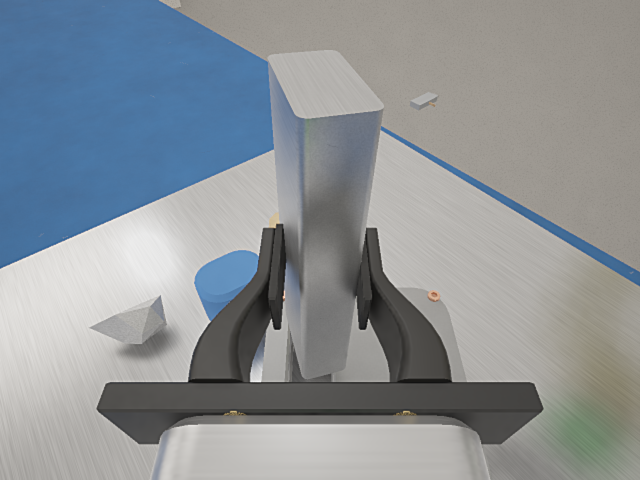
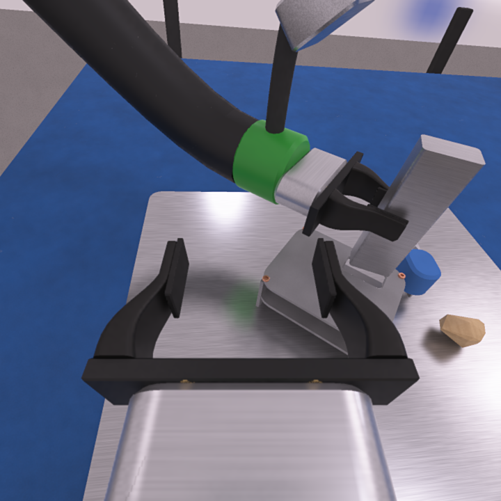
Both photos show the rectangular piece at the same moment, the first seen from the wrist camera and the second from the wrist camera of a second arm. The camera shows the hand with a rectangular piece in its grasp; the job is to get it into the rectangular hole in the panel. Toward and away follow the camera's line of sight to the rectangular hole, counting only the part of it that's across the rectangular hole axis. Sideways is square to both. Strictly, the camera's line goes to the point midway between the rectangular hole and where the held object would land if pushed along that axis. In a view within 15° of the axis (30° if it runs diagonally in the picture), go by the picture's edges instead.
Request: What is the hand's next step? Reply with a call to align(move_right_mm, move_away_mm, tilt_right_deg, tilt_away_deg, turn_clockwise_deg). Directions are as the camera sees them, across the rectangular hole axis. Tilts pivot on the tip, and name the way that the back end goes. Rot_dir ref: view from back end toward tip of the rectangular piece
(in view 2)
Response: align(0.2, 1.7, -3, 1, 16)
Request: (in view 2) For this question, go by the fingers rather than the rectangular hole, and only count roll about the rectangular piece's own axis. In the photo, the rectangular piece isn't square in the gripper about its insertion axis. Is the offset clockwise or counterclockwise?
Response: Counterclockwise
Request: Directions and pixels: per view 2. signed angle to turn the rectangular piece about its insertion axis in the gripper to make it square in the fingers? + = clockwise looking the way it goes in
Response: +16°
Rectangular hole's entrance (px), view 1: [310, 351]
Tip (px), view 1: [314, 337]
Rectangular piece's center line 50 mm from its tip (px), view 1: [316, 254]
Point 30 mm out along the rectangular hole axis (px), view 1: [309, 314]
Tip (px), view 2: [369, 263]
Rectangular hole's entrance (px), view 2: [364, 271]
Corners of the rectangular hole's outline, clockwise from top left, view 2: [349, 255], [387, 273], [380, 288], [342, 268]
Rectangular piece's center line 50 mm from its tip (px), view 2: [400, 220]
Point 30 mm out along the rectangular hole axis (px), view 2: [379, 248]
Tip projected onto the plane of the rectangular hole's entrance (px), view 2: [363, 272]
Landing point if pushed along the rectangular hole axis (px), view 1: [314, 352]
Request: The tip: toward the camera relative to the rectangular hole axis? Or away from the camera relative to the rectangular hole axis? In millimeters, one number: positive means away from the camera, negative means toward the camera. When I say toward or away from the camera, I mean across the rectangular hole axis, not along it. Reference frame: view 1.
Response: -0.4
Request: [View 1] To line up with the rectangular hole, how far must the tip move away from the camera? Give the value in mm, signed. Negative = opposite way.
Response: +0.4
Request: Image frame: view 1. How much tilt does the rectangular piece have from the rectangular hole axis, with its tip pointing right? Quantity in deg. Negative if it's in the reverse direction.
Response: -1
